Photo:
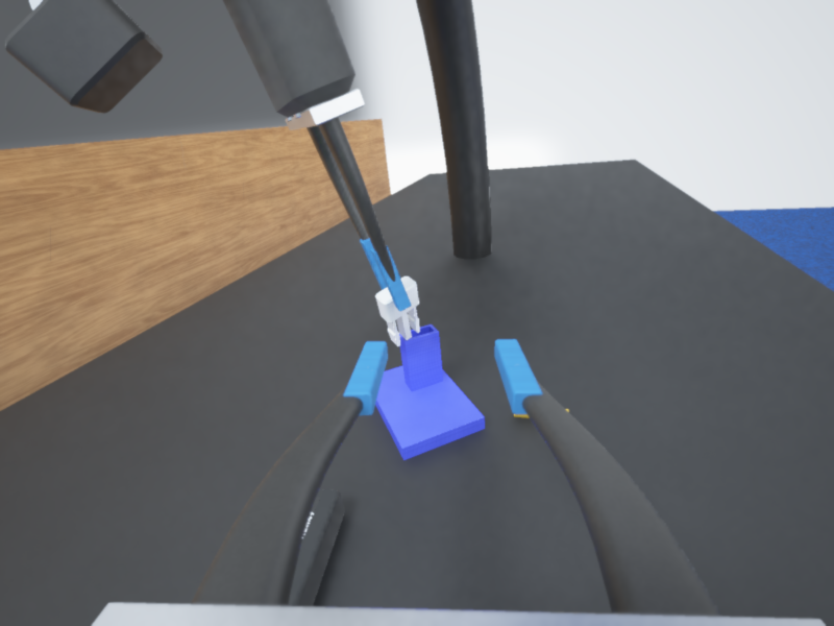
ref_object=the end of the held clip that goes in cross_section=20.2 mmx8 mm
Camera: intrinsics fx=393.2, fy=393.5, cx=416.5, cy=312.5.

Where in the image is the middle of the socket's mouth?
[418, 332]
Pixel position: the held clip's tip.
[405, 335]
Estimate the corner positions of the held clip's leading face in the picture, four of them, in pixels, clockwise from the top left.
[391, 339], [412, 324], [419, 331], [398, 346]
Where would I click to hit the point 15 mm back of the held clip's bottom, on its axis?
[402, 320]
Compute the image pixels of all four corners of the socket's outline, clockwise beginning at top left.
[402, 333], [429, 325], [434, 330], [406, 339]
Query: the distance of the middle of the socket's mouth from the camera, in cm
27.0 cm
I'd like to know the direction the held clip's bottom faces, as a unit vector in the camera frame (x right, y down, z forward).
[0.11, 0.67, 0.74]
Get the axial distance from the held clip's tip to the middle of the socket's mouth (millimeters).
3.3 mm
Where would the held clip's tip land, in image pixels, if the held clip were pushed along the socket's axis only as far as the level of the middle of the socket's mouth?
[406, 339]
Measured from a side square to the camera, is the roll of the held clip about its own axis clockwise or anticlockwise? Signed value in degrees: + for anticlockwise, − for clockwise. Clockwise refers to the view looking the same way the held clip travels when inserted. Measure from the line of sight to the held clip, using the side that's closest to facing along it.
29
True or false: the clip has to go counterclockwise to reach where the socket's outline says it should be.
False.
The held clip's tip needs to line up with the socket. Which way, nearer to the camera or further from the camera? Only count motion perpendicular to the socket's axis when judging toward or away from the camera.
further
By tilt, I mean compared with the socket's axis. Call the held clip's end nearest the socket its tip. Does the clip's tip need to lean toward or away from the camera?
It needs to lean toward the camera.
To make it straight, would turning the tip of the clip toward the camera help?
Yes
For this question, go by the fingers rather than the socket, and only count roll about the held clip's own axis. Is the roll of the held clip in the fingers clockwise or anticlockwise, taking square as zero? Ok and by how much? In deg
anticlockwise, 13°
